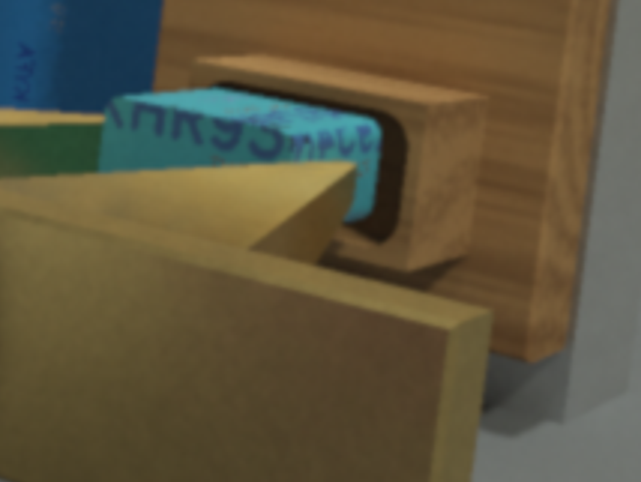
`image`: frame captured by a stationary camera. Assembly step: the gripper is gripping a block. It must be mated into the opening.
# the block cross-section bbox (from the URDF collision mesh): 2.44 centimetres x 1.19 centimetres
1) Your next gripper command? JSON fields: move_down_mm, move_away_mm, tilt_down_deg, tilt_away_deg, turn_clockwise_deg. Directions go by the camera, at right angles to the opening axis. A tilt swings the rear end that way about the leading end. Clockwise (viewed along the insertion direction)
{"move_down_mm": 1.3, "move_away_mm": 0.7, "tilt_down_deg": 0, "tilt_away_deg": 0, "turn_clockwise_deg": 0}

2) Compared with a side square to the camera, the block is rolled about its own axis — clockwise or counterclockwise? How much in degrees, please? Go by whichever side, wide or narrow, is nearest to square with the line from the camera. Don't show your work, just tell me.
clockwise, 18 degrees
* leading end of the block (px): (284,152)
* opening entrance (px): (295,161)
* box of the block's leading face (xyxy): [192, 86, 382, 221]
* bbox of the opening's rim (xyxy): [185, 75, 412, 253]
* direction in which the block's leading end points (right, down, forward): [0.56, 0.02, 0.83]
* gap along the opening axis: 3.5 mm
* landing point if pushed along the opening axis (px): (298,150)
